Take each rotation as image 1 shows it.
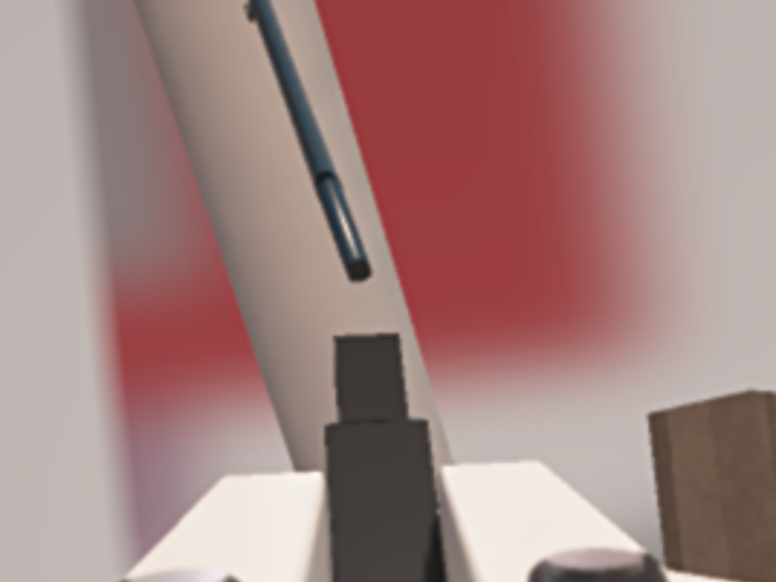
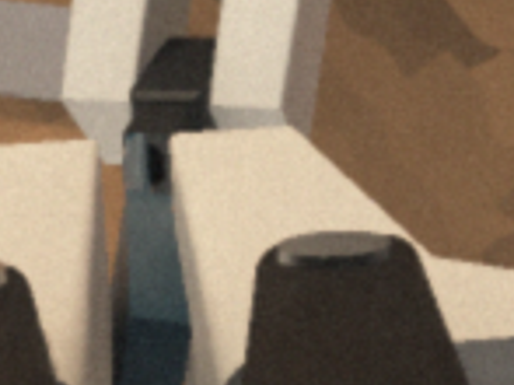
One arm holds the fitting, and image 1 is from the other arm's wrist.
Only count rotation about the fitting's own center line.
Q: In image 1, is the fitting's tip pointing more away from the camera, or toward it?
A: Toward
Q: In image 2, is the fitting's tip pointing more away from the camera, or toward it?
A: Away
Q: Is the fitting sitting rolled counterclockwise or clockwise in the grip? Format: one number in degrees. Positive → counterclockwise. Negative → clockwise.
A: 13
